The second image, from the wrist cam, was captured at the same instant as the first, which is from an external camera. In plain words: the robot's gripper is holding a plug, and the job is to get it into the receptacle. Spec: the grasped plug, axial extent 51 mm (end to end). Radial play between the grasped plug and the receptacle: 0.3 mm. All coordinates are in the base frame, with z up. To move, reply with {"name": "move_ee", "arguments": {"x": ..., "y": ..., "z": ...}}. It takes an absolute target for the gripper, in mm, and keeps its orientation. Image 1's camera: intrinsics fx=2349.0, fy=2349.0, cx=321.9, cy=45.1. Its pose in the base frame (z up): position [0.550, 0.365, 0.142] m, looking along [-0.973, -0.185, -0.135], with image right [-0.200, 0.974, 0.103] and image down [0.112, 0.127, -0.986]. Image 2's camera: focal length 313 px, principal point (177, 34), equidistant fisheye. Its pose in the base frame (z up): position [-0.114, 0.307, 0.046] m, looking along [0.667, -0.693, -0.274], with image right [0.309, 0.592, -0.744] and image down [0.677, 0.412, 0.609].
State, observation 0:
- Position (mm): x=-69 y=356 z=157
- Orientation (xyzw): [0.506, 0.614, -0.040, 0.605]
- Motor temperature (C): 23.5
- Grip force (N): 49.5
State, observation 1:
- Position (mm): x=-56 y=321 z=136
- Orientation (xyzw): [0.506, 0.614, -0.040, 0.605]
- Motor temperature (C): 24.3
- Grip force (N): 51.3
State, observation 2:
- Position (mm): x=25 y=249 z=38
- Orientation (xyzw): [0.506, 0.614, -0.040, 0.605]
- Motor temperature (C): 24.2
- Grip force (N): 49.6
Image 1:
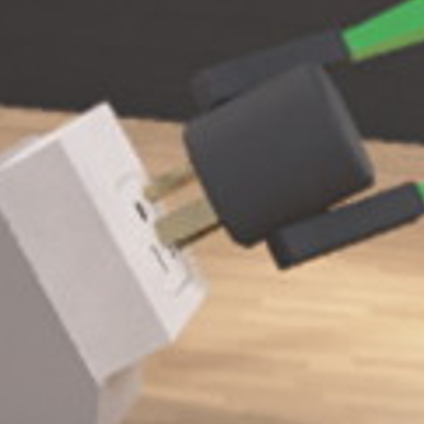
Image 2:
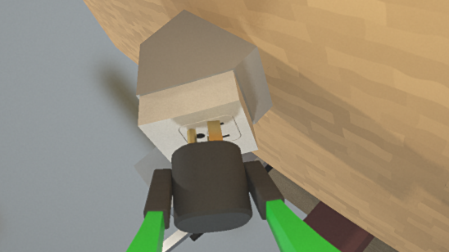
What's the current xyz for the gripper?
x=25 y=249 z=38
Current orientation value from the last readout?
[0.506, 0.614, -0.040, 0.605]
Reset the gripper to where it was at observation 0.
{"name": "move_ee", "arguments": {"x": -69, "y": 356, "z": 157}}
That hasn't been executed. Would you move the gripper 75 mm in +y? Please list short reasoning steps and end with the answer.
Now at x=25 y=249 z=38
Move by x=0 y=75 z=0
x: 25 + 0 = 25
y: 249 + 75 = 324
z: 38 + 0 = 38
Final answer: {"name": "move_ee", "arguments": {"x": 25, "y": 324, "z": 38}}
